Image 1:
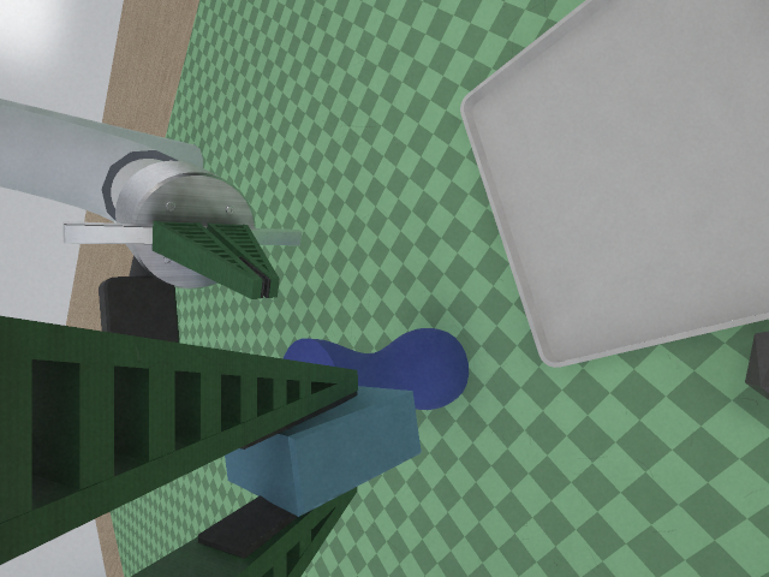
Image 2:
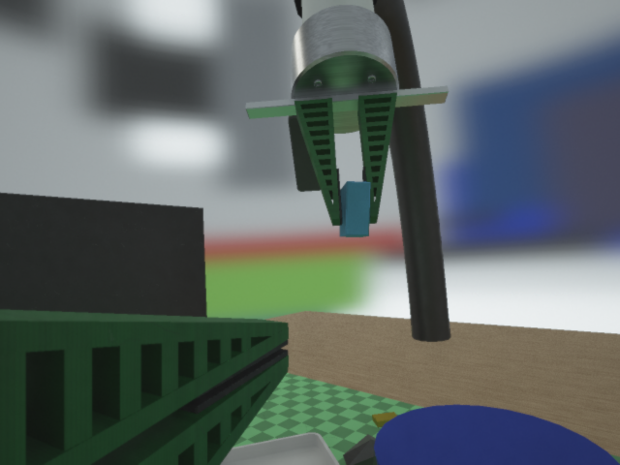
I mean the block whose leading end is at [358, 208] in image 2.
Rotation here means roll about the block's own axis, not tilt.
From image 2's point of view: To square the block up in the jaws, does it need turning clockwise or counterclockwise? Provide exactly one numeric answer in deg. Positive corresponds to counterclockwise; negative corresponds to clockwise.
5
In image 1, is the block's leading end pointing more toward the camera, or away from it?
away
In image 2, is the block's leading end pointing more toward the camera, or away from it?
toward
